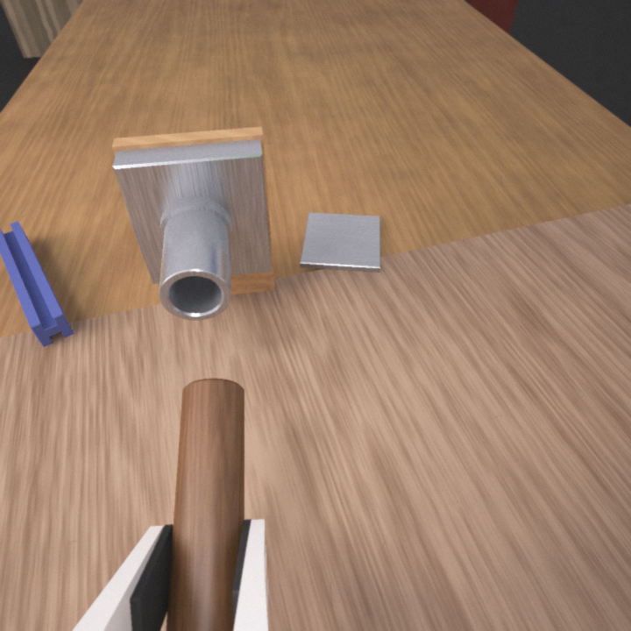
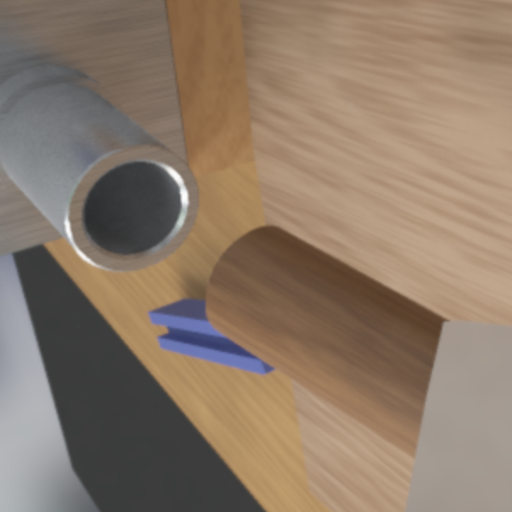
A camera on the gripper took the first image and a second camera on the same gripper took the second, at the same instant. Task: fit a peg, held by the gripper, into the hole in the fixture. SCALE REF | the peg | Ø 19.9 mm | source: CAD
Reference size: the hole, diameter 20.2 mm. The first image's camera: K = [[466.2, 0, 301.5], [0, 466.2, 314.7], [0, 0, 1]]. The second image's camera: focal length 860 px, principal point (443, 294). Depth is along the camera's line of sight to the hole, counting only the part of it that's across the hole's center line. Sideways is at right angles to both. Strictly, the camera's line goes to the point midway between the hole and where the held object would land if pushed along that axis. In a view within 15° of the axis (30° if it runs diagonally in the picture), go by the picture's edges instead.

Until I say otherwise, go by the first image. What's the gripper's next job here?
Tilt the peg's back end 2.5° right and 14.1° closer to the camera, pivoting on its tip. Move the peg 6.3 mm left. Then push it straight in.
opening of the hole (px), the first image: (195, 297)
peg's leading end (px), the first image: (213, 388)
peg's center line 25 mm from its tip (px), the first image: (211, 466)
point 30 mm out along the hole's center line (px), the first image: (194, 358)
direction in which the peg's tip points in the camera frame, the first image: [-0.06, -0.87, 0.49]
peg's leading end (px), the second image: (247, 277)
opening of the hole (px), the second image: (136, 210)
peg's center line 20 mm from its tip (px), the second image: (337, 332)
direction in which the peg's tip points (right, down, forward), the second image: [-0.80, -0.43, 0.42]
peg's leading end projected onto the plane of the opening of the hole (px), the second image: (136, 181)
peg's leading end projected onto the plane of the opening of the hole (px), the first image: (212, 297)
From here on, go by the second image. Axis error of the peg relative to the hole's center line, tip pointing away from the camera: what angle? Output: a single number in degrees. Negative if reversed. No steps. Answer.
-11.4
